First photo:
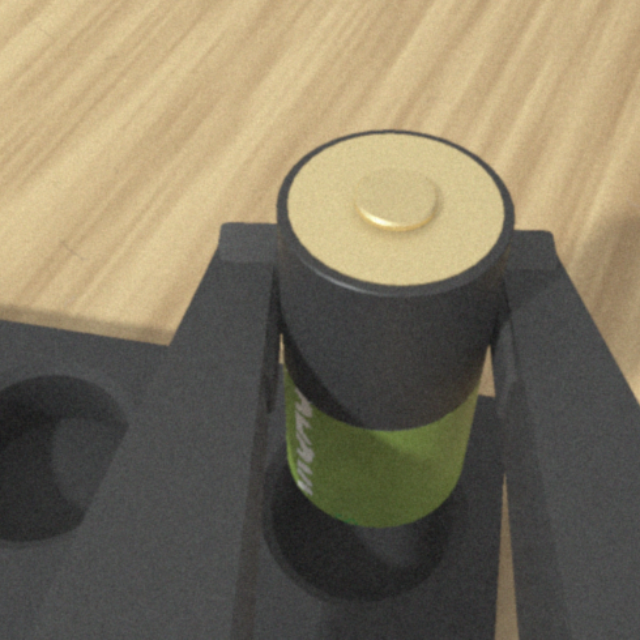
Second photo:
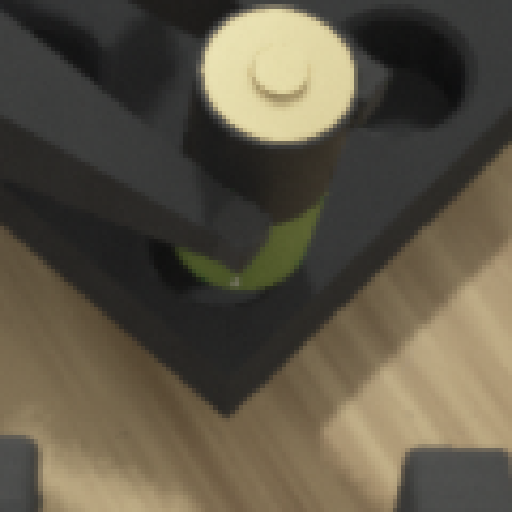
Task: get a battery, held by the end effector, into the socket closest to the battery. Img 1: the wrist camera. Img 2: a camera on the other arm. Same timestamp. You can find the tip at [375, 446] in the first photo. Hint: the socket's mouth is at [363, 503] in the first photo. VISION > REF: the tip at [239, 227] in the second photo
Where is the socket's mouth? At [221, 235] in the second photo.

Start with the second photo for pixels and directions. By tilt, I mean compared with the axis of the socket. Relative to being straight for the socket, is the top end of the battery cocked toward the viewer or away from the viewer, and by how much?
Toward the viewer, 2.6°

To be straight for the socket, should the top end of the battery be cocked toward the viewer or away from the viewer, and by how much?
Away from the viewer, 2.6°

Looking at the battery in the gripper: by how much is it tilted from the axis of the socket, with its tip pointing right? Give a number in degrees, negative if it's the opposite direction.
-5.5

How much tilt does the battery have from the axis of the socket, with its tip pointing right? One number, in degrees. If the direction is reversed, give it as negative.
-5.5

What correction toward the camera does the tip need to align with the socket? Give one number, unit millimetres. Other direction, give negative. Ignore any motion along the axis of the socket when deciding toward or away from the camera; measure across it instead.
-3.7
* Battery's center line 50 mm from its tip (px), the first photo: [395, 203]
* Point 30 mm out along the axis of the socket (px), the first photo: [375, 412]
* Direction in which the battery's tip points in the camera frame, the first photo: [-0.02, 0.69, 0.73]
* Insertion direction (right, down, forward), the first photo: [-0.03, 0.61, 0.80]
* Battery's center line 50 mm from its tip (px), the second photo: [279, 73]
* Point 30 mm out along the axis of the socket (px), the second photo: [223, 146]
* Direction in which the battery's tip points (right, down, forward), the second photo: [-0.06, 0.31, 0.95]
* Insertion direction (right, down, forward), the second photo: [0.03, 0.36, 0.93]
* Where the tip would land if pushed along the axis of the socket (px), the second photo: [238, 252]
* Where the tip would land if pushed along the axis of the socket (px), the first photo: [371, 472]

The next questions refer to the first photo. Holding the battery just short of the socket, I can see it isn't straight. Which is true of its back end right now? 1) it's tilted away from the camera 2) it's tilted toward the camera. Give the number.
1

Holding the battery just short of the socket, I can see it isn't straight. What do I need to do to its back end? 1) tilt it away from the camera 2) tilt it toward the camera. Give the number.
2
